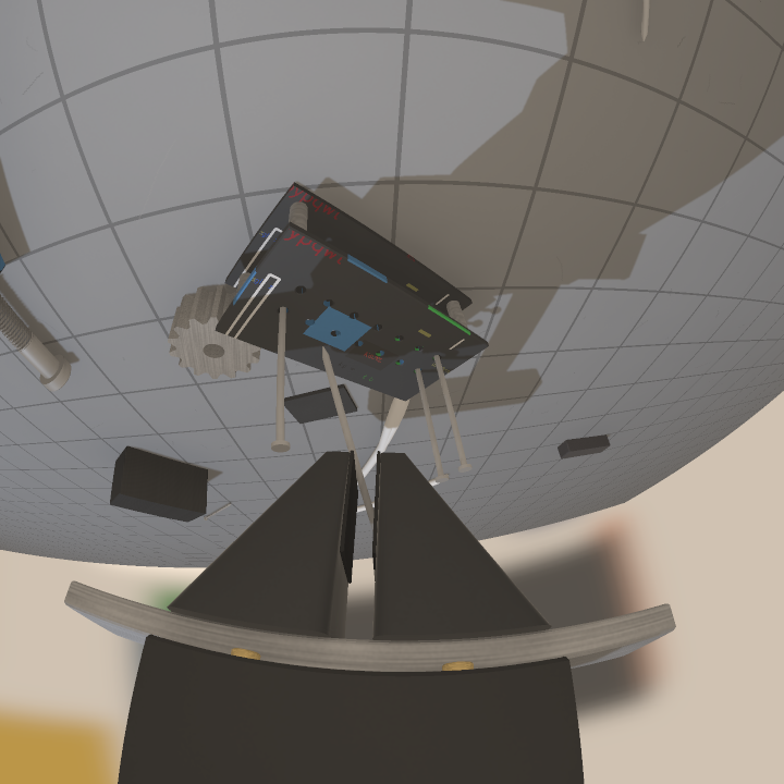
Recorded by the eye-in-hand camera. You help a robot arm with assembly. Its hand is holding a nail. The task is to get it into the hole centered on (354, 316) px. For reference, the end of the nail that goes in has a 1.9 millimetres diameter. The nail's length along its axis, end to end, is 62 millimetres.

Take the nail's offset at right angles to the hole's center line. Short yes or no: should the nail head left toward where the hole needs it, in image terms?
No
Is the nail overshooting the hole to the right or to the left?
left
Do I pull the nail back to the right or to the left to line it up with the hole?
right
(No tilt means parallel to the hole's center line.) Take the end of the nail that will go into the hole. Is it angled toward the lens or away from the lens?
Toward the lens
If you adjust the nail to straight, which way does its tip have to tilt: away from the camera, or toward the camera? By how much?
Away from the camera, 18 degrees
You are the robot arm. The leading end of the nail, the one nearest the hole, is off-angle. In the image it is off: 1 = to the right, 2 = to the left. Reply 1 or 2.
2
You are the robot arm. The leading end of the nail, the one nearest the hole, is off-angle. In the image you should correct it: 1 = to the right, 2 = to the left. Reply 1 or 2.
1
